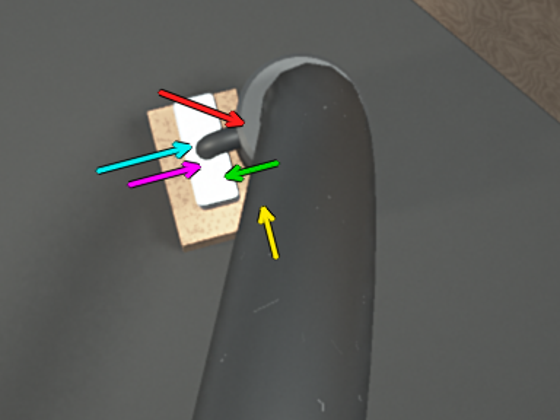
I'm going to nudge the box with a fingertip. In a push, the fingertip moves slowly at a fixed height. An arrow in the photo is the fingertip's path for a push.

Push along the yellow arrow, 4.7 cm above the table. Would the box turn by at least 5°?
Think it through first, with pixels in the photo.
The push goes from [275, 256] to [263, 209].
In the photo, it goes mostly up.
The center of mass is at [208, 174].
The push's line passes right of the center of mass.
Pushing up, right of the center of mass, turns it counterclockwise.
Answer: Yes.
